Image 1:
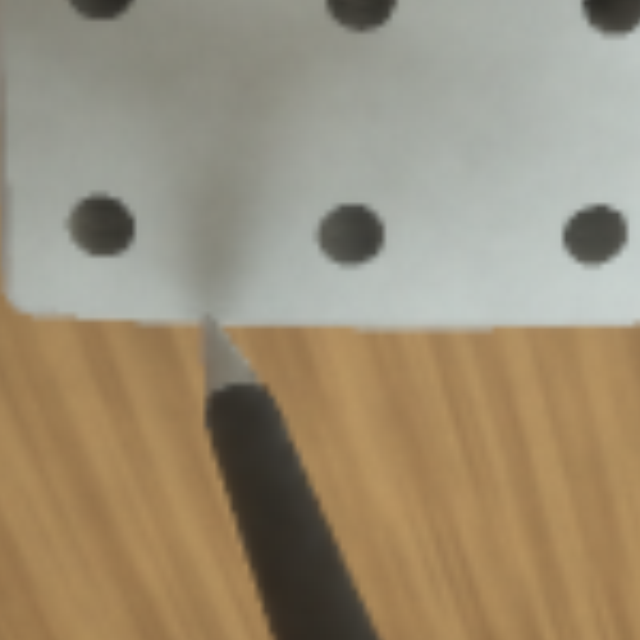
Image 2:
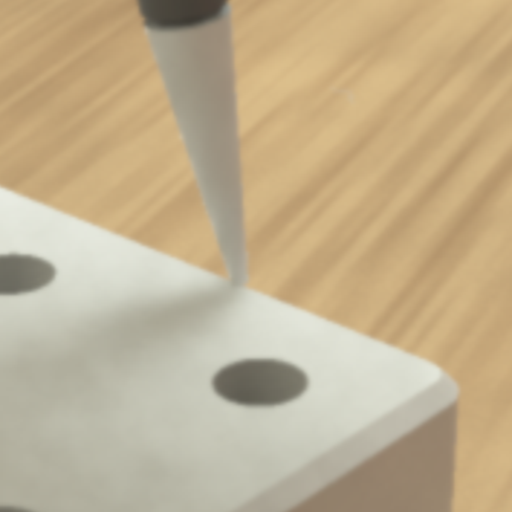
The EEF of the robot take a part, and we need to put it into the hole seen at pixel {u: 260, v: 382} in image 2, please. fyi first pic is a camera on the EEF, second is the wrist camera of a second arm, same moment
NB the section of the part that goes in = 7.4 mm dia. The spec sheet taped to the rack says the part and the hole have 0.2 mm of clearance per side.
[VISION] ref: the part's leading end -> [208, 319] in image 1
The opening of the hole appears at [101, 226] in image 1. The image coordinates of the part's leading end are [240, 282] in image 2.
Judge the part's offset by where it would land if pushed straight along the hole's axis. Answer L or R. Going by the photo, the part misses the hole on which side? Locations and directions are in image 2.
L
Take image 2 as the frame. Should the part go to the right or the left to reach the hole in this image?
The right
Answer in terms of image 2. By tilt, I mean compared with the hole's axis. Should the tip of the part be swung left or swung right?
It should be swung left.
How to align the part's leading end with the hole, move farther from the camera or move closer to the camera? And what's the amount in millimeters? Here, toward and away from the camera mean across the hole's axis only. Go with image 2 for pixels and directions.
16.8 mm closer
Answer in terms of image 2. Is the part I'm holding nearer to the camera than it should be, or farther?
It's farther than it should be.
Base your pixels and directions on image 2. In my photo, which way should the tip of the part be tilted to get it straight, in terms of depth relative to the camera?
Away from the camera
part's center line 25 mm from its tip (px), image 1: [240, 411]
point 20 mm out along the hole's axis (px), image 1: [80, 305]
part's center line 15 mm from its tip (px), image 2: [209, 126]
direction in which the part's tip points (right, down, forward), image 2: [0.13, 0.93, 0.34]
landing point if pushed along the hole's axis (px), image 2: [239, 285]
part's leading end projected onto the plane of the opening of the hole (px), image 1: [208, 318]
